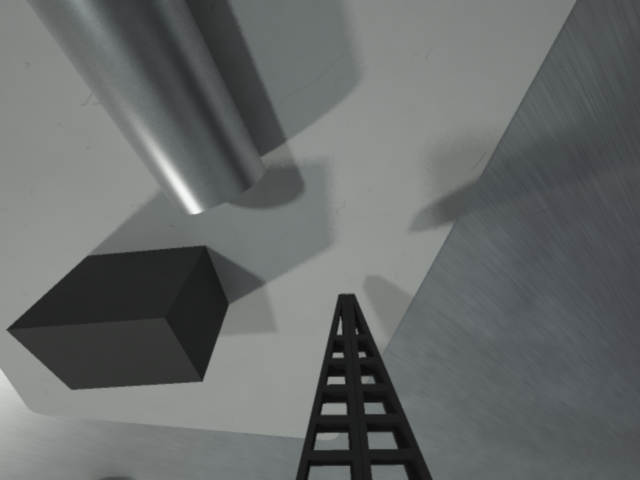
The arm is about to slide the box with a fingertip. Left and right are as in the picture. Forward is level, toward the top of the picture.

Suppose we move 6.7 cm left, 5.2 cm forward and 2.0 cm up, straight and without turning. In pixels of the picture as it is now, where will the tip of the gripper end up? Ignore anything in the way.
(122, 221)

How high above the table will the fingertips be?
4.7 cm

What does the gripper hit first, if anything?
Nothing

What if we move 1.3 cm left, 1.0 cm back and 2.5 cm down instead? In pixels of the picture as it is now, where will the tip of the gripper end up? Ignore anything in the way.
(316, 279)
